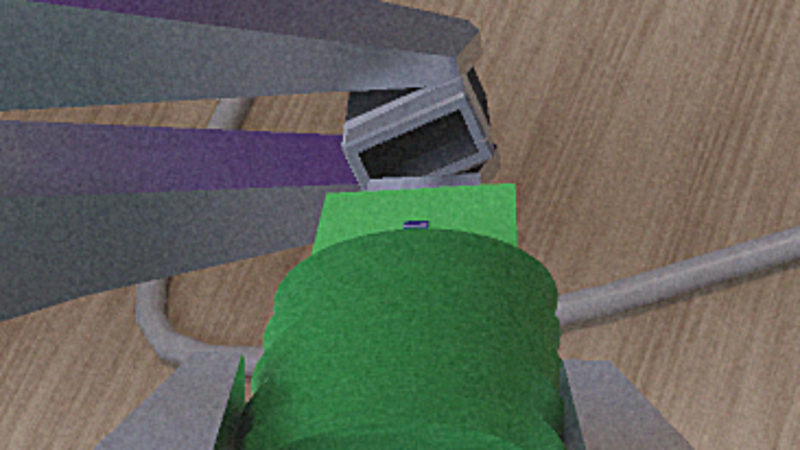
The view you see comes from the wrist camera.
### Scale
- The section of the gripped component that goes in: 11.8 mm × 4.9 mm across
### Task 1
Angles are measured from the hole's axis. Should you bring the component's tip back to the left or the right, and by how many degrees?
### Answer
The left, 2°
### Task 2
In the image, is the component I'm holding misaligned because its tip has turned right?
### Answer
Yes
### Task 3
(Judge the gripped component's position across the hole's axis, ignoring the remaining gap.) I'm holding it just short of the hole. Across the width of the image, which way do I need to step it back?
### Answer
To the left.
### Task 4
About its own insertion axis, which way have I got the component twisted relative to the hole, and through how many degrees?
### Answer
Clockwise, through 20 degrees.
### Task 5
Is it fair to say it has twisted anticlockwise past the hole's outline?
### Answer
No
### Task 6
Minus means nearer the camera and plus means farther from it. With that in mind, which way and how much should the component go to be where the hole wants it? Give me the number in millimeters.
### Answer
-1.5 mm
